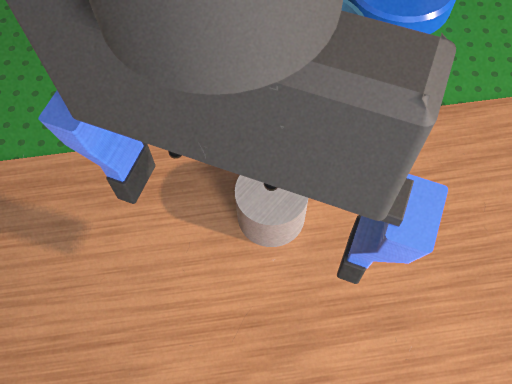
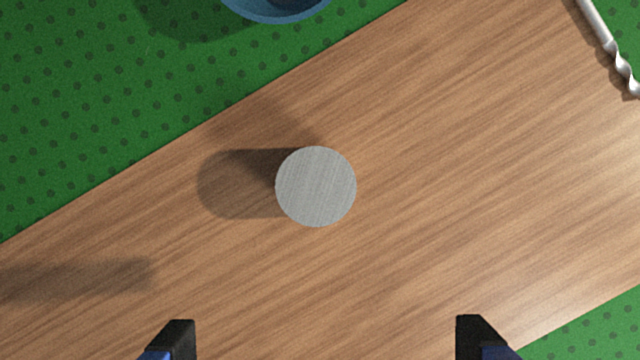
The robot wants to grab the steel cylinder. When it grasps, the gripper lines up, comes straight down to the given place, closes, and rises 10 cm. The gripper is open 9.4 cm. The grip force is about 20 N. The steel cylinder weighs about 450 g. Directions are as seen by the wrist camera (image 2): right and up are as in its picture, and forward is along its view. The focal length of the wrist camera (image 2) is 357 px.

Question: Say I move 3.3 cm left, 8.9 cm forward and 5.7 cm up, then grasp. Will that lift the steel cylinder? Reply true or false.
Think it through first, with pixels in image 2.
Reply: Open fingertips: (192, 187) and (345, 184)
Their height above the table: 1.5 cm
Way in: a finger hits the steel cylinder at (349, 205).
Answer: false

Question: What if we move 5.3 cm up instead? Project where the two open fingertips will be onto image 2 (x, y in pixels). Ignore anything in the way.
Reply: (196, 201) and (454, 196)

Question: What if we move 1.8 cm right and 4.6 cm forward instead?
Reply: (266, 303) and (456, 300)

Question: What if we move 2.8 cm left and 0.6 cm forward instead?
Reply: (128, 339) and (374, 335)
